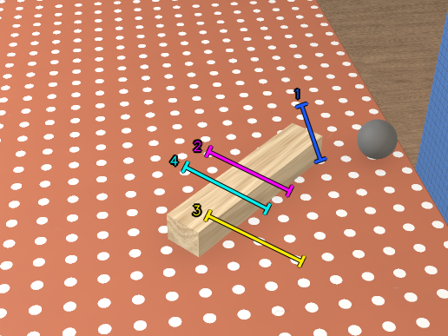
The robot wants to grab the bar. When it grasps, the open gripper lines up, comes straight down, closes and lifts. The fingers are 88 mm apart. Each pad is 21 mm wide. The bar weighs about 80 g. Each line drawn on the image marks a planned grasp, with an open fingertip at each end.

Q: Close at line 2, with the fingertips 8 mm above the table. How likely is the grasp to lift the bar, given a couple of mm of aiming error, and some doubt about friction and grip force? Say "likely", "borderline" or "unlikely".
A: likely
